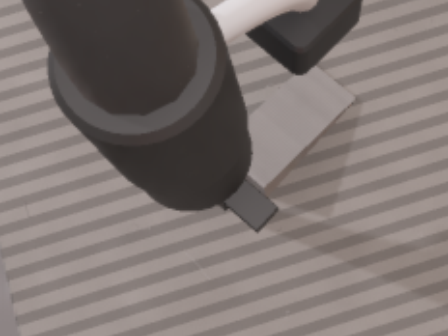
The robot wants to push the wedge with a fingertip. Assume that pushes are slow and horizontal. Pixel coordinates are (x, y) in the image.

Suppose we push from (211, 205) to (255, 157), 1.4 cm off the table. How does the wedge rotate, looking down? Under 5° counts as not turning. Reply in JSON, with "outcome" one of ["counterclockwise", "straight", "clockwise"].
{"outcome": "straight"}
